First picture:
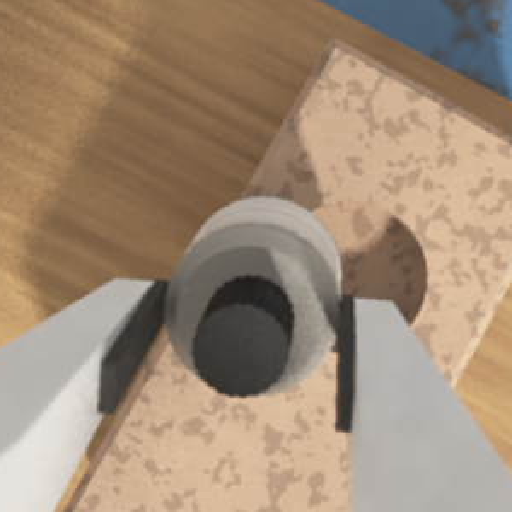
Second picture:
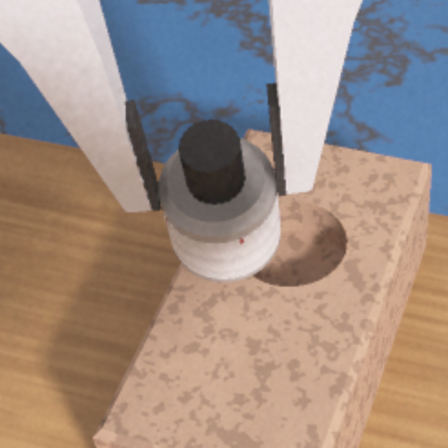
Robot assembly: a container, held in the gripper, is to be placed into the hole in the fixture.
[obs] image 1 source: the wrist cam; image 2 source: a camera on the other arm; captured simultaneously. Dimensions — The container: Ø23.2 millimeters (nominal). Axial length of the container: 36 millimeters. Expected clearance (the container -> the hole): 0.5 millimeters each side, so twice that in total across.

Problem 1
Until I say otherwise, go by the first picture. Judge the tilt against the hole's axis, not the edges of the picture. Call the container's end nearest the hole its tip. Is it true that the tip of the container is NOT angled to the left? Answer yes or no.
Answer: yes
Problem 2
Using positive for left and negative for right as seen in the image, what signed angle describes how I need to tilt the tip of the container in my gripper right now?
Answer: 2°
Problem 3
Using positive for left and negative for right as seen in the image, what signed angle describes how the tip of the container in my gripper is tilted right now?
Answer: -2°
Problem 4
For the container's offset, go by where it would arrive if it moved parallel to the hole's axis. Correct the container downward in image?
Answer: Yes
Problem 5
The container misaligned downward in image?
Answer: No
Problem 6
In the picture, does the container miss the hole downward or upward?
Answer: It misses upward in the picture.
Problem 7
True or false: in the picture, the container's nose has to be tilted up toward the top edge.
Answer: False
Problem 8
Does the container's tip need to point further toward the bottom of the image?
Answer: Yes
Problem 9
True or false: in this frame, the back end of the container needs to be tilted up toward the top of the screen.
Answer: True
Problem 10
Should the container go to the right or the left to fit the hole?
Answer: It should go to the right.
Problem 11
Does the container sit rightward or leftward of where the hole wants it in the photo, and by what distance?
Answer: Leftward, 13.4 mm
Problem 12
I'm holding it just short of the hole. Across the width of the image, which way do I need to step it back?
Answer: To the right.
